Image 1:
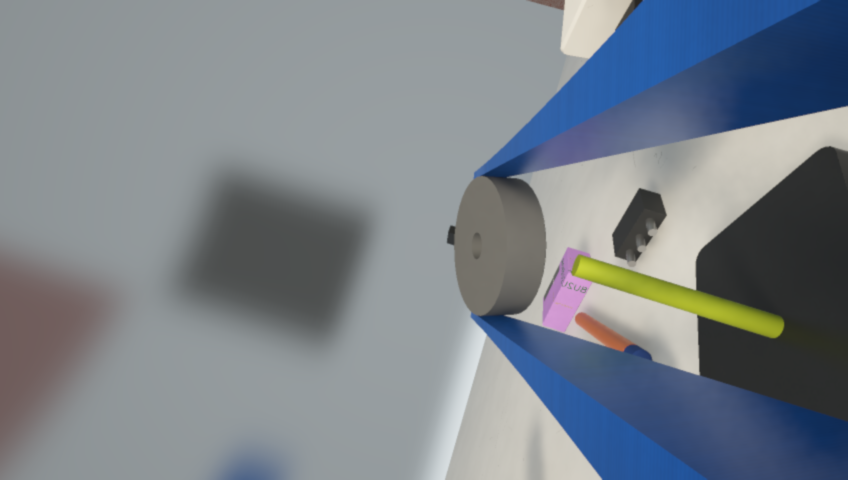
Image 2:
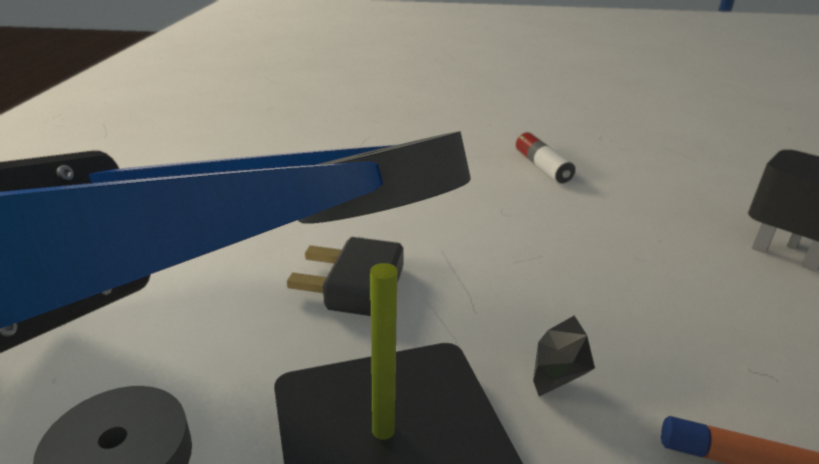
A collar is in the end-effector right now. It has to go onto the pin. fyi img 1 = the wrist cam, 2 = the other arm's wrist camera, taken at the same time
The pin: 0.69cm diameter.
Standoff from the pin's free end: 20 mm
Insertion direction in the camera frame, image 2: [-0.02, 0.85, 0.52]
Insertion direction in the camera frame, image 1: [0.95, 0.30, -0.07]
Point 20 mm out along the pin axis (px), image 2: (384, 200)
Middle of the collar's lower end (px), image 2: (384, 199)
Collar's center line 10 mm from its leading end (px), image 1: (480, 245)
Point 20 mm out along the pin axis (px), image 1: (511, 245)
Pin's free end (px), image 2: (383, 270)
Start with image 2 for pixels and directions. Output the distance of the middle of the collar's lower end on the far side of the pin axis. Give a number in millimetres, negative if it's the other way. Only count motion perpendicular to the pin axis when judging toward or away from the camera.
0
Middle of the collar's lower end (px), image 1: (511, 246)
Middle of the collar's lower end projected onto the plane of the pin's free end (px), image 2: (384, 270)
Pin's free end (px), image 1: (575, 265)
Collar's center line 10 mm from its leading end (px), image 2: (374, 157)
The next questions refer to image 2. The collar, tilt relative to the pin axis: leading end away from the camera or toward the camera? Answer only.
Toward
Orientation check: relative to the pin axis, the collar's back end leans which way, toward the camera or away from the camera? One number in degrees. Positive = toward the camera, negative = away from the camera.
-22
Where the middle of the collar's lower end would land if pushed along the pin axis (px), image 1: (575, 266)
